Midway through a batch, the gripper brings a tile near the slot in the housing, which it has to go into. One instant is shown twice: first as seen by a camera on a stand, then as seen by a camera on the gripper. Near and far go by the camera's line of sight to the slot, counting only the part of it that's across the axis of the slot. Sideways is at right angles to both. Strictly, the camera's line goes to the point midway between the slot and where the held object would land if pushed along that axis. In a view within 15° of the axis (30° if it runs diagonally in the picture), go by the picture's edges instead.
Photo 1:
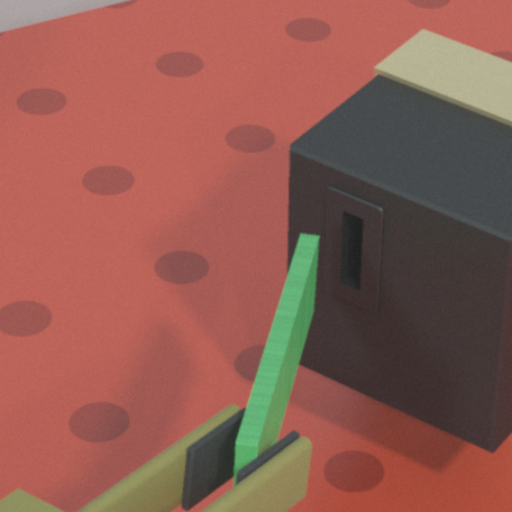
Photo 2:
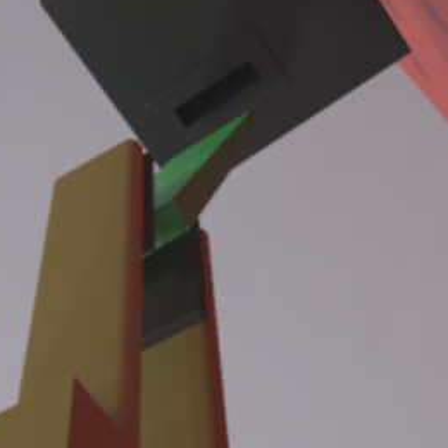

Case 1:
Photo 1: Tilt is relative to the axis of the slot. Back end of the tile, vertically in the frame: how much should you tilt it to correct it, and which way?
16°, up
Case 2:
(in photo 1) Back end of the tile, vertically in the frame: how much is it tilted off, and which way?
16°, down
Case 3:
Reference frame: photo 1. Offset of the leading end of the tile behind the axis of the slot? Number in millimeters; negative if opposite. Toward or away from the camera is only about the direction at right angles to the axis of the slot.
-4.4
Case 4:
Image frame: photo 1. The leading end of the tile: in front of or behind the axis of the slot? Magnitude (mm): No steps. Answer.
In front, 4.4 mm
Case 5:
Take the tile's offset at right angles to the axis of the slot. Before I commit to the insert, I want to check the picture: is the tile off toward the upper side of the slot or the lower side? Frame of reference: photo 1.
It's off toward the upper side in the picture.
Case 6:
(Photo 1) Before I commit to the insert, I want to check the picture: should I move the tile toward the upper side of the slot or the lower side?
Move it toward the lower side in the picture.
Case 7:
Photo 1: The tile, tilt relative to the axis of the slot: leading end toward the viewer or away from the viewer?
Away
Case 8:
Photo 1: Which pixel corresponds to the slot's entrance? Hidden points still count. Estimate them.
(351, 251)
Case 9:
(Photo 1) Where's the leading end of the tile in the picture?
(307, 272)
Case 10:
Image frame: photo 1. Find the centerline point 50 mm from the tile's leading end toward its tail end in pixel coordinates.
(275, 378)
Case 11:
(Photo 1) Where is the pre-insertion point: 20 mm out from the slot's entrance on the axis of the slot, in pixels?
(307, 290)
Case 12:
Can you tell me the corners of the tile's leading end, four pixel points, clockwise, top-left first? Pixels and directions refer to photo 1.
(300, 233), (319, 235), (313, 310), (295, 308)
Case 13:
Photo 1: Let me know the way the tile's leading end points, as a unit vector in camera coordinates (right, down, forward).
[0.06, -0.47, 0.88]
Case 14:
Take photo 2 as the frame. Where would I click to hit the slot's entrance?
(217, 94)
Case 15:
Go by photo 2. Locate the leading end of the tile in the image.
(216, 143)
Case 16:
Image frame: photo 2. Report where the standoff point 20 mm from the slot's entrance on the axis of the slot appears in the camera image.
(235, 129)
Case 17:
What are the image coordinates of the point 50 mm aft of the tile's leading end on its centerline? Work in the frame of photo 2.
(175, 188)
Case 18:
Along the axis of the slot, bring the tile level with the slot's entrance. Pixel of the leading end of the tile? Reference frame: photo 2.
(200, 107)
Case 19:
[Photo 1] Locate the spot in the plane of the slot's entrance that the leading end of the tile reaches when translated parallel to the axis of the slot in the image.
(351, 234)
